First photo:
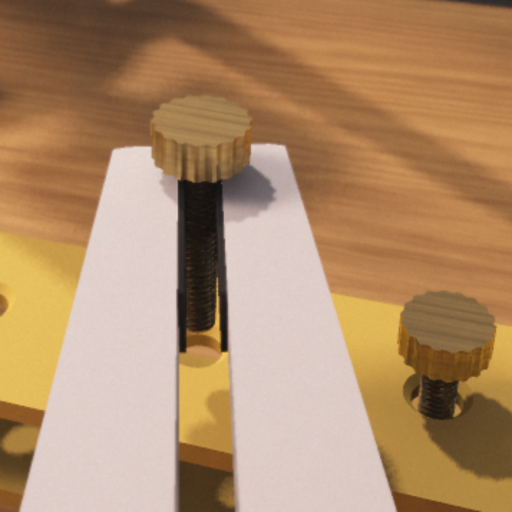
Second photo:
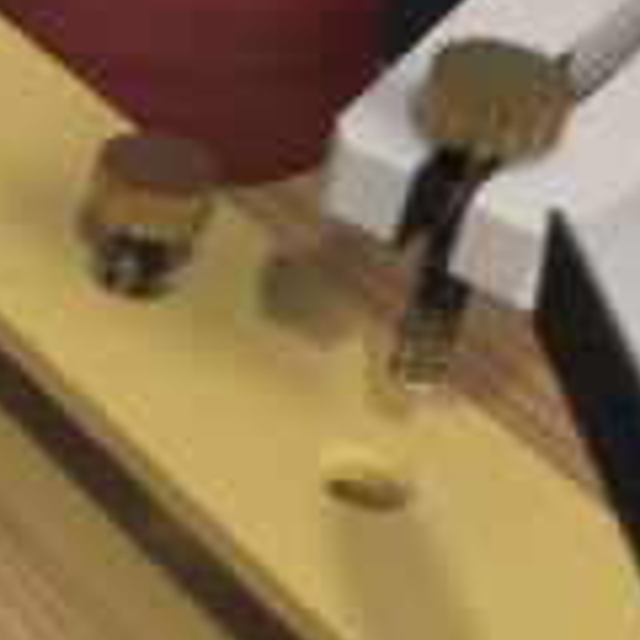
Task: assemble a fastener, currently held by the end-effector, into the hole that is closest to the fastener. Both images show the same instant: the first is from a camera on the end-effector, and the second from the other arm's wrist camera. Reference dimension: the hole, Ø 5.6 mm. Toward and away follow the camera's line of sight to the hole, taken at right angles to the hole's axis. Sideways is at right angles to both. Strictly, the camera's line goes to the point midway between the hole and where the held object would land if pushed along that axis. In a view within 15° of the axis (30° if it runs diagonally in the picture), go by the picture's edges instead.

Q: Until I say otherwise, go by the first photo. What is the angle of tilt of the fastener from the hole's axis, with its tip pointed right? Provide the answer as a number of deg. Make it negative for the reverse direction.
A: -2.1
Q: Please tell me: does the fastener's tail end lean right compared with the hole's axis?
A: yes
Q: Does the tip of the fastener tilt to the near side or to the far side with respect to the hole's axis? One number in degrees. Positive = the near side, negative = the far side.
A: 0.5
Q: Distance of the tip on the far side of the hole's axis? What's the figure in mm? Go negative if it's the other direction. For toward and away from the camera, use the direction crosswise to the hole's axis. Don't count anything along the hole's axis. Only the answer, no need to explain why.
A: -4.2
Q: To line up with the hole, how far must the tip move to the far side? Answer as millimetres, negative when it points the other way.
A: 4.2
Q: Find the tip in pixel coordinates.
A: (197, 322)
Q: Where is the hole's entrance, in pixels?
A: (198, 344)
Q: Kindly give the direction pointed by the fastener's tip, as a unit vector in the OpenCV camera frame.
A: [-0.02, 0.85, 0.53]
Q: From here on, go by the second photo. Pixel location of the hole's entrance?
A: (363, 476)
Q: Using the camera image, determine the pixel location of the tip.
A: (416, 375)
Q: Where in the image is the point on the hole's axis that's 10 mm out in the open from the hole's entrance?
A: (400, 366)
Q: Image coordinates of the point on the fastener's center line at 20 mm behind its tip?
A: (486, 134)
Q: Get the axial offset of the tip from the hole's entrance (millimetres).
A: 7.0 mm
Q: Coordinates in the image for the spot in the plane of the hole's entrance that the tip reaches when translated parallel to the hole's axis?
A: (390, 451)
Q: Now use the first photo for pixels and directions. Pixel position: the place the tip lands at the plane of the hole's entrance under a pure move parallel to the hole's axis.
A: (198, 370)
